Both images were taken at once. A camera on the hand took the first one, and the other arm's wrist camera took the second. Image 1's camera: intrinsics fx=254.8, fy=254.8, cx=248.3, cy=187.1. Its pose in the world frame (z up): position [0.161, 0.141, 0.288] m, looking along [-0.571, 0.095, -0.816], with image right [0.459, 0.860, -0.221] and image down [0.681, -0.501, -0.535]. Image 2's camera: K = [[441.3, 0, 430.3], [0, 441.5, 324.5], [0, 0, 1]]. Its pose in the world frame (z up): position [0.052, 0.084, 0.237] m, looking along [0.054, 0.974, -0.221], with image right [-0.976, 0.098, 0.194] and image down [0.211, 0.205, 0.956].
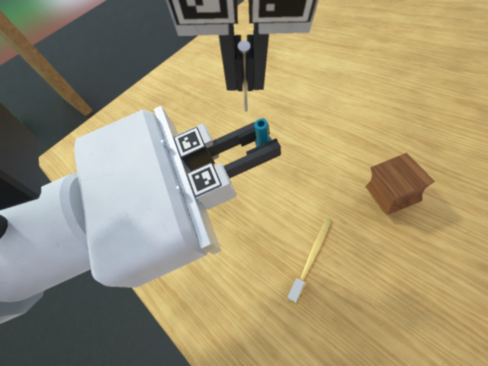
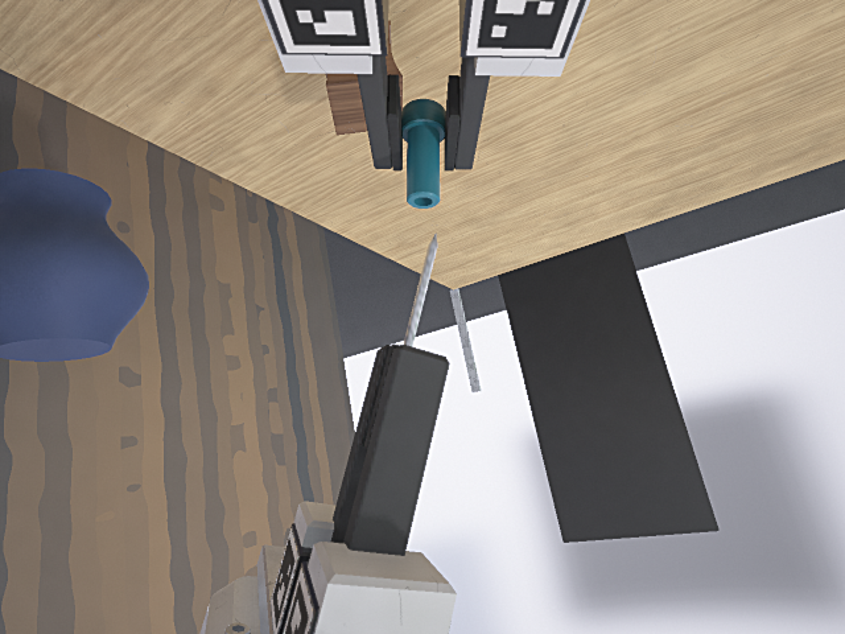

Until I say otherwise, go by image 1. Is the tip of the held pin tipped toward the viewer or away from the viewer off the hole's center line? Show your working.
Tip at (246, 112)
30 mm back along its center line: (245, 78)
If it were straight, that would be at (236, 67)
The difference has a component of 10.9 px toward the viewer
At about 1.67 px/mm, that's 10.9 / 1.67 = 6.5 mm
Its rear end leans asin(6.5 / 30) = 13° that way, so its tip points away from the viewer
Answer: away
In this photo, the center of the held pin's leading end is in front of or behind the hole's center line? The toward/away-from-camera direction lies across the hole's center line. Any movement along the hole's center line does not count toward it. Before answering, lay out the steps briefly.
Image 1: tip at (246, 112), hole at (261, 123)
Image 2: tip at (436, 233), hole at (423, 201)
Let g be the gap along the axis, d the offset away from image 1's camera, and s the offset to the right in image 1
s ≈ -7.3 mm
In image 1 it looks 7.2 mm out along the axis: 0.61 g + 0.79 d + 0.03 s = 7.2
In image 2 it looks 6.6 mm out along the axis: 0.89 g + 0.12 d + 0.44 s = 6.6
Solving: g = 10.9 mm, d = 1.0 mm
Answer: behind
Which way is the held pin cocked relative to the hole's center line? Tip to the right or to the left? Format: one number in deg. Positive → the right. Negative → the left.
-5
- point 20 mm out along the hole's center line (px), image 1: (257, 99)
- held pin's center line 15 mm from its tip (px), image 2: (419, 298)
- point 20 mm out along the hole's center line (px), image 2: (422, 282)
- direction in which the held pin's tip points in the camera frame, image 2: [0.23, -0.96, 0.17]
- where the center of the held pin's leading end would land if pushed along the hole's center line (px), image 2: (436, 187)
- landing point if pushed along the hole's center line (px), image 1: (248, 124)
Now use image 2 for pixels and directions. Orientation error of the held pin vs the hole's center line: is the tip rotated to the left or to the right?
right
